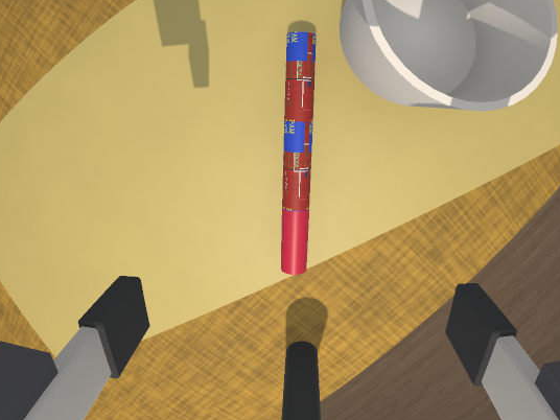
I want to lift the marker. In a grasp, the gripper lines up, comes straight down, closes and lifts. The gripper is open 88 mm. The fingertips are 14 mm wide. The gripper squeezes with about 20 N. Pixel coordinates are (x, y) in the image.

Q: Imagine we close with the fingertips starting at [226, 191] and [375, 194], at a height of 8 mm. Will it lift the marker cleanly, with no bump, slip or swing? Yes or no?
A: Yes
